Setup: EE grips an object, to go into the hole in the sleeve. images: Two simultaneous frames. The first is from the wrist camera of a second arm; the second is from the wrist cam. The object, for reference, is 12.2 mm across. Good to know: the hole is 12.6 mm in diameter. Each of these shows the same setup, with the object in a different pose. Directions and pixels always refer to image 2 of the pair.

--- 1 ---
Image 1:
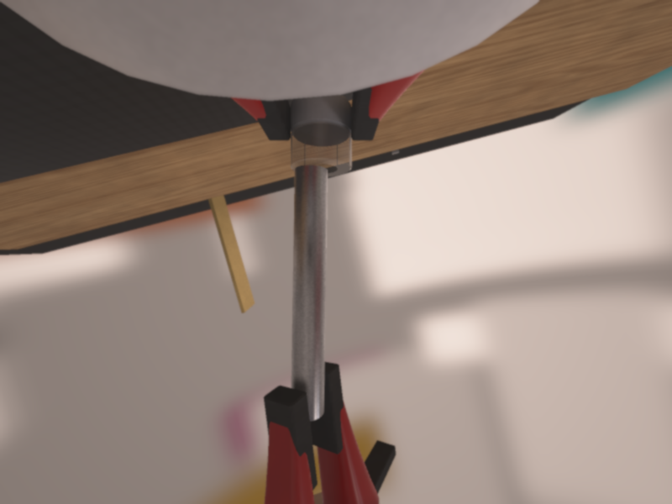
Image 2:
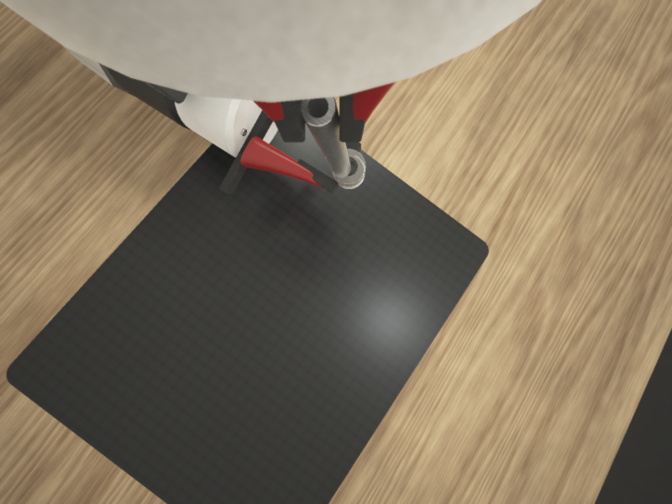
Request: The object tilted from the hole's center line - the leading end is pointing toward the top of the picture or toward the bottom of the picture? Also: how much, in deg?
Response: 0°
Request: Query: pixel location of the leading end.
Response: (341, 168)
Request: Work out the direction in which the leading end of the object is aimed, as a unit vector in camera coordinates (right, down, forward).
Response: [0.11, -0.09, 0.99]

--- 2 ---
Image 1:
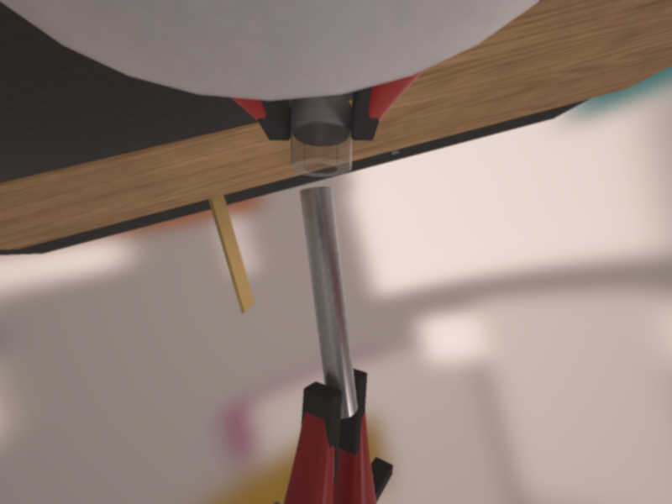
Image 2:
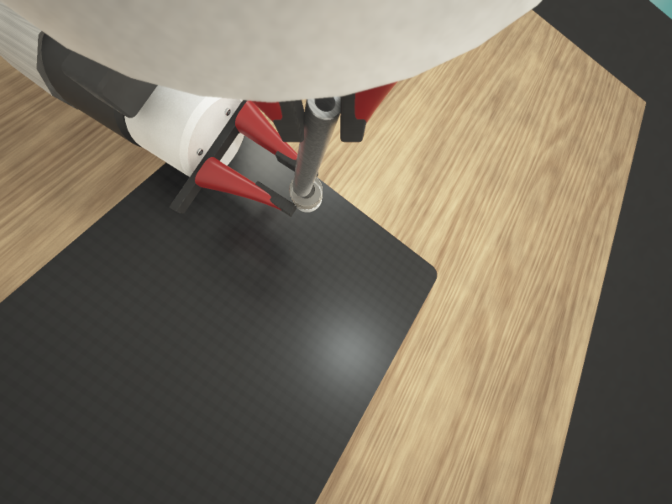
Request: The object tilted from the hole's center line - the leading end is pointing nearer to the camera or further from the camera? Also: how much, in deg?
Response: Nearer, 1°
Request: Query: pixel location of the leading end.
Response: (301, 187)
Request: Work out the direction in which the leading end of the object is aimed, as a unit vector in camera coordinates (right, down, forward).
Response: [-0.21, 0.08, 0.97]

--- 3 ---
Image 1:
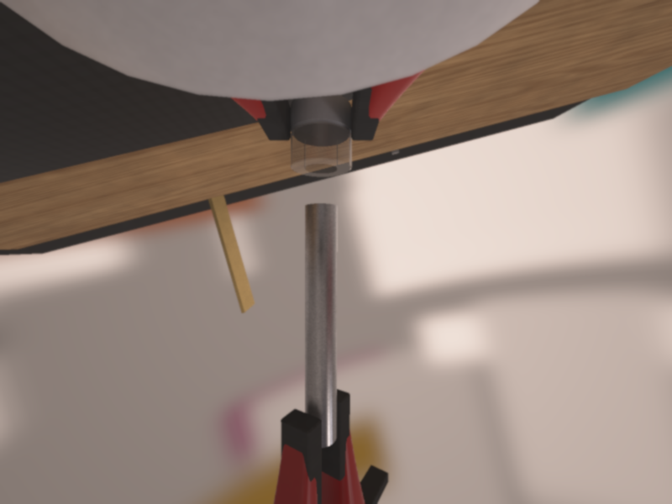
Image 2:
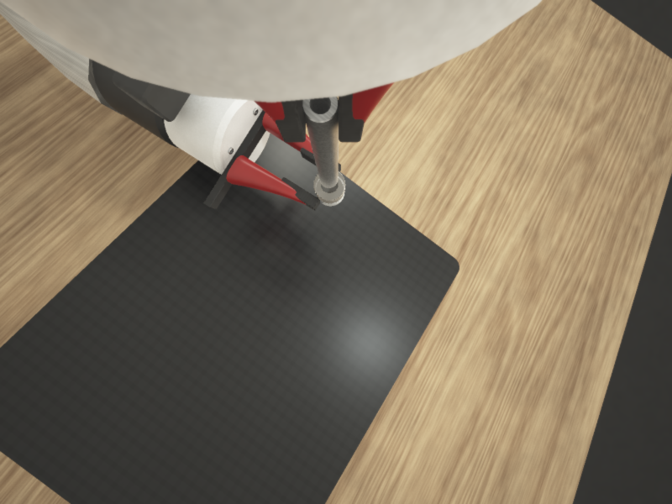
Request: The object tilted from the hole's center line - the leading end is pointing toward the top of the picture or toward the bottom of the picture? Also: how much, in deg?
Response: 0°
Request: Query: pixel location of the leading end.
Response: (328, 178)
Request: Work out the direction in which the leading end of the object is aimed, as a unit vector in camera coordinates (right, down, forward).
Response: [0.01, 0.00, 1.00]

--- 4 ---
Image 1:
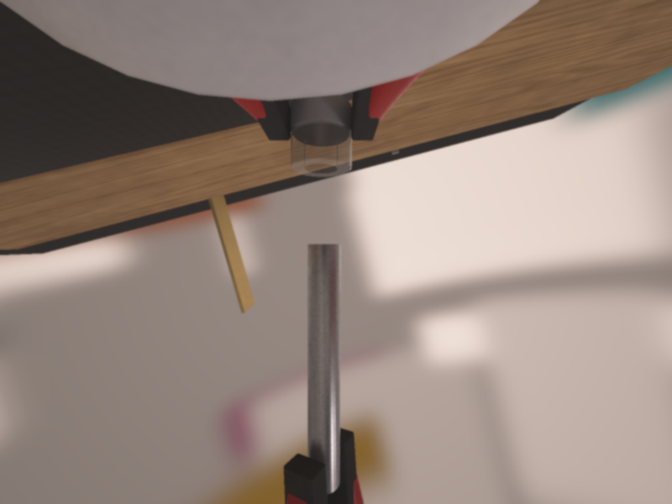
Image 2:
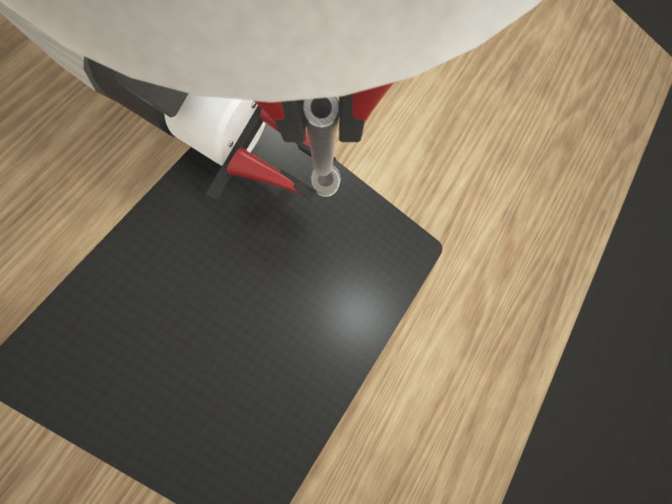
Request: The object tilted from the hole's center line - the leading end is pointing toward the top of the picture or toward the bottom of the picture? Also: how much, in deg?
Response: 0°
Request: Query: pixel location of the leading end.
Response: (323, 166)
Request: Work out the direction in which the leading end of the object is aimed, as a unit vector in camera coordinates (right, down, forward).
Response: [-0.04, -0.10, 0.99]

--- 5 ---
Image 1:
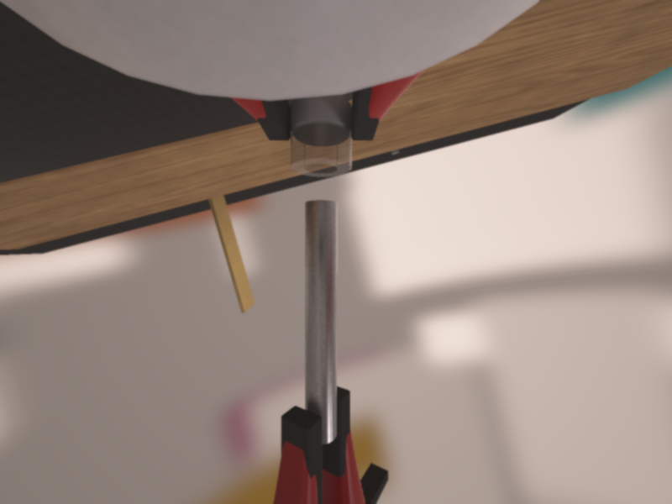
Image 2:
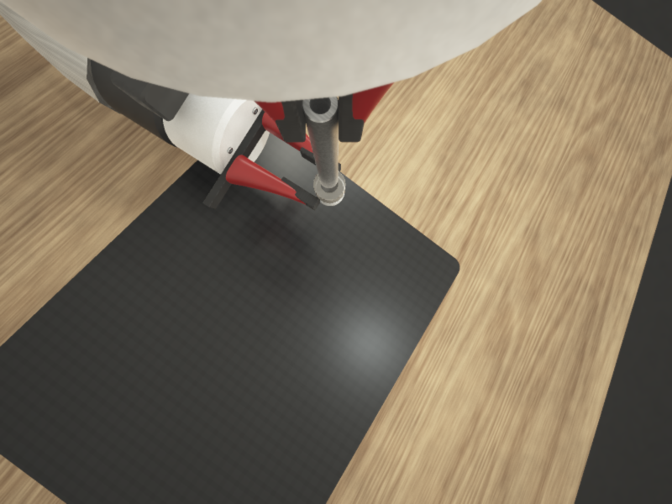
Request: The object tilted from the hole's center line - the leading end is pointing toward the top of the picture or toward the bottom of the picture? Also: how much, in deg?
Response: 0°
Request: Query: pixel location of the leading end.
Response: (328, 179)
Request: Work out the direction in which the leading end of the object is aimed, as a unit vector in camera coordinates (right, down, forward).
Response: [0.00, 0.00, 1.00]

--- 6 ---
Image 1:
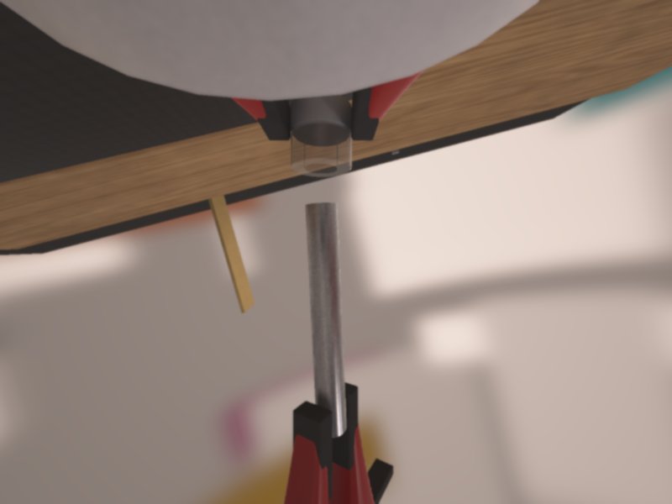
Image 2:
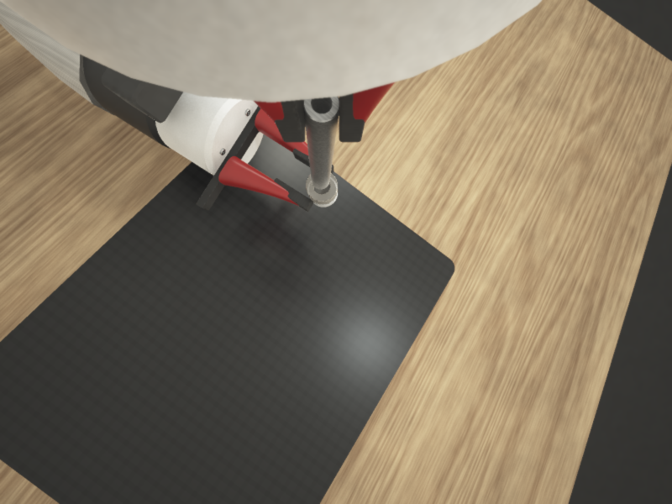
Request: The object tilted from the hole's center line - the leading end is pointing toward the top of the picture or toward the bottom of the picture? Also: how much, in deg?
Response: Down, 1°
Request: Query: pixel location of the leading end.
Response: (320, 180)
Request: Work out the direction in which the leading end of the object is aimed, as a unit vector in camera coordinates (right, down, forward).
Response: [-0.06, 0.02, 1.00]
